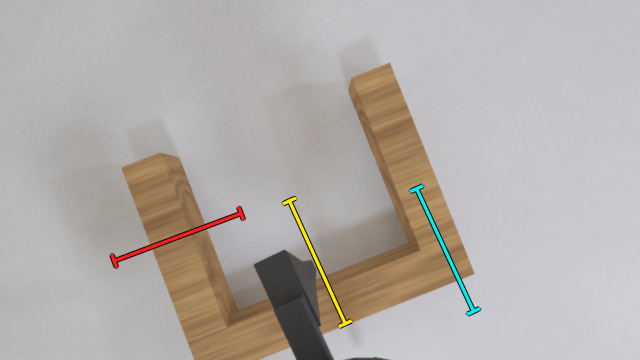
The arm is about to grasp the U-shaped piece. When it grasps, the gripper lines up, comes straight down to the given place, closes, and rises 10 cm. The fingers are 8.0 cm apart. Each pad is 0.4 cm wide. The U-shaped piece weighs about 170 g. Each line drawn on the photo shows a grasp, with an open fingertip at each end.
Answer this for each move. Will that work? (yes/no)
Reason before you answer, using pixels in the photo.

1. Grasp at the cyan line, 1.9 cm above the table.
Open fingertips: [416, 188] and [473, 311]
Way in: a finger hits the U-shaped piece at [418, 188].
Answer: no
